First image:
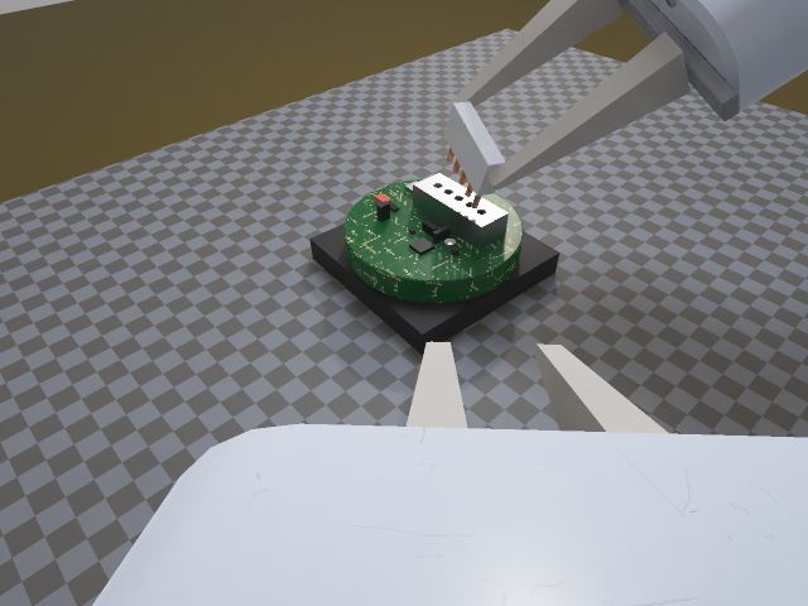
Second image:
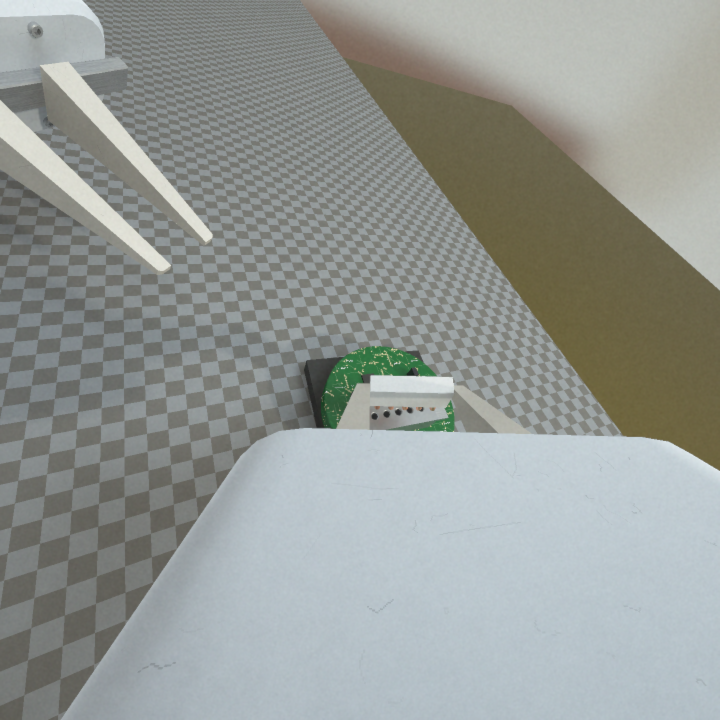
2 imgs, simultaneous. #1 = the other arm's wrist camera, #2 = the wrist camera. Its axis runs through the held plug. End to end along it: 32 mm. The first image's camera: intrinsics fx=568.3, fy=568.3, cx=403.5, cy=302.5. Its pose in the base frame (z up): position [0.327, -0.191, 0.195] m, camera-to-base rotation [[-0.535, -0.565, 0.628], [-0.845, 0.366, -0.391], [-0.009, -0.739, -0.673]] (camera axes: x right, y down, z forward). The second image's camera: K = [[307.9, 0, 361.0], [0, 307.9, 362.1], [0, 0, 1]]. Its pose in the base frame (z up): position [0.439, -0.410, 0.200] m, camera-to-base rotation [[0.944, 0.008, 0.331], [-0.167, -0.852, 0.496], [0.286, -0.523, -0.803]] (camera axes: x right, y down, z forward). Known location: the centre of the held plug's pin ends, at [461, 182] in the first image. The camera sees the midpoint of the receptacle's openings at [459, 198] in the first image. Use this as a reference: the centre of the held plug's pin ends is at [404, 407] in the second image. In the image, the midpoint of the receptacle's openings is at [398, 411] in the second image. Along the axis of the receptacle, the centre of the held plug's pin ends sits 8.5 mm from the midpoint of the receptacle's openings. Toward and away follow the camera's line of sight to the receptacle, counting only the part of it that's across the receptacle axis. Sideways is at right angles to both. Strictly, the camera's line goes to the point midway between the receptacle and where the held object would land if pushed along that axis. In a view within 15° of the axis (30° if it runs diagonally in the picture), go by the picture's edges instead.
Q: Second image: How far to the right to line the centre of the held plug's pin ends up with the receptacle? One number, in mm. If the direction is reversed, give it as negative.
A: -0.9
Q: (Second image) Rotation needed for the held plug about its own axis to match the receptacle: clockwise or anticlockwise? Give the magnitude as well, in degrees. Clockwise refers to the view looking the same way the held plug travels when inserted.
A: Anticlockwise, 18°
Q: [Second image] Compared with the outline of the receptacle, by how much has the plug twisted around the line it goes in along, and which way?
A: Clockwise, 18°.
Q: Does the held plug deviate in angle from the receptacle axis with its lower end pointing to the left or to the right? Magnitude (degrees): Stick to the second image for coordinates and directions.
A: Right, 10°
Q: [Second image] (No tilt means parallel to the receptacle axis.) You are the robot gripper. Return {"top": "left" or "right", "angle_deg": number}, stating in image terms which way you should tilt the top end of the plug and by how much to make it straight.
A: {"top": "right", "angle_deg": 10}
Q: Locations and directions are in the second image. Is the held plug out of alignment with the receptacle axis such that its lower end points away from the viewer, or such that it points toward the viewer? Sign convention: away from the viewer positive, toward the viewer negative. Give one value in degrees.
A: 15
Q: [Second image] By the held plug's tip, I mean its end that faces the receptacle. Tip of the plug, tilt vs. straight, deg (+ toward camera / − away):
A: -15°
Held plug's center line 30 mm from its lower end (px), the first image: [478, 135]
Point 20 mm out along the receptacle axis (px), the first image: [461, 162]
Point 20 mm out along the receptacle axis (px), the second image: [412, 397]
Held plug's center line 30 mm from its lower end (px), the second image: [411, 385]
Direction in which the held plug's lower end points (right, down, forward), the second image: [0.01, 0.49, 0.87]
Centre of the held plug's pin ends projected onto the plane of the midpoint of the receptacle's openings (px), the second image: [399, 413]
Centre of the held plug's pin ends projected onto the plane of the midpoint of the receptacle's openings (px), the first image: [460, 197]
